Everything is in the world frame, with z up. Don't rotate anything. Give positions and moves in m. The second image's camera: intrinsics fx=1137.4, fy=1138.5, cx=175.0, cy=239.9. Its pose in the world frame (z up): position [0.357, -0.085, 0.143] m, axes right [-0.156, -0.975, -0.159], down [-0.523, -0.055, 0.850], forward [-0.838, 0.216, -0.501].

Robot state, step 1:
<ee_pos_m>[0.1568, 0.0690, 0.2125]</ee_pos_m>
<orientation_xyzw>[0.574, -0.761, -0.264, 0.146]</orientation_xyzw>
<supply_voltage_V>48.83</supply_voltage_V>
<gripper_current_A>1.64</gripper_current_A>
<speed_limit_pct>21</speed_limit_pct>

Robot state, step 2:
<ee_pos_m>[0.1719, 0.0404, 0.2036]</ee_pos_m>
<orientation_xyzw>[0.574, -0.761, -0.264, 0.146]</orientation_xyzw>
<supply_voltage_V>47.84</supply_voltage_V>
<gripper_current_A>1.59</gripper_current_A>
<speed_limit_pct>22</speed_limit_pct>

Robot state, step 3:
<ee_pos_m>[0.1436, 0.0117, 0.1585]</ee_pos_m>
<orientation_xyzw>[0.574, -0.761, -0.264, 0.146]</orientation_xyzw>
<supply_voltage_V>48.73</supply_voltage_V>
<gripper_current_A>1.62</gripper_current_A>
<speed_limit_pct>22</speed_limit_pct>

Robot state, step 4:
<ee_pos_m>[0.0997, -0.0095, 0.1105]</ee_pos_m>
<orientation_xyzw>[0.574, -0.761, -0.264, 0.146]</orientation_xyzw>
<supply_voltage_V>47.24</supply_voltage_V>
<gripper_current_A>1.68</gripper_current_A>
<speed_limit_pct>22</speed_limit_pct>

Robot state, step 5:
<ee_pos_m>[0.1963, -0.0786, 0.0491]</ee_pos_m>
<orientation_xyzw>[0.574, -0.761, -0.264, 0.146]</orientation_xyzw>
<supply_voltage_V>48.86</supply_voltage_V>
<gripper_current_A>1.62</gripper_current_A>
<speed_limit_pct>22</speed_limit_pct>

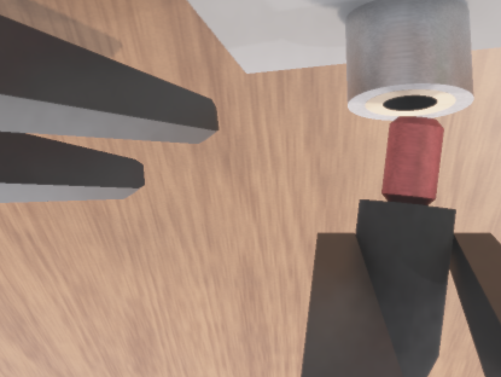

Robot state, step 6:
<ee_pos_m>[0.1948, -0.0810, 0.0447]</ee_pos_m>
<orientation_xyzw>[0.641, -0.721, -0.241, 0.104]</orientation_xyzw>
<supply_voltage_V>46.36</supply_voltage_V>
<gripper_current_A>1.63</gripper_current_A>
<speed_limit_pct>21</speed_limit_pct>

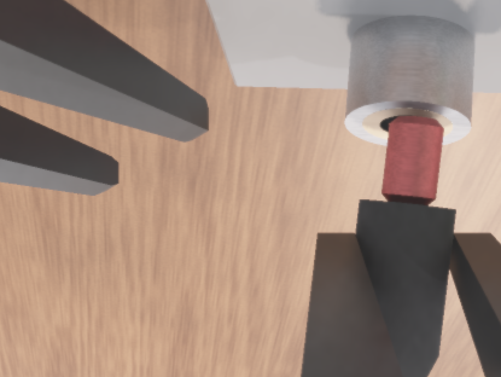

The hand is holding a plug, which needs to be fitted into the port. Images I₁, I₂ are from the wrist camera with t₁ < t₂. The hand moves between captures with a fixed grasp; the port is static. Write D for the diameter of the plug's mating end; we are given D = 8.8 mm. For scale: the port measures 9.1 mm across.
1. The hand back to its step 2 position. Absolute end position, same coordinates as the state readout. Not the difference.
[0.1719, 0.0404, 0.2036]
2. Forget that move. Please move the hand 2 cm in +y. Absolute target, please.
[0.1948, -0.0610, 0.0447]
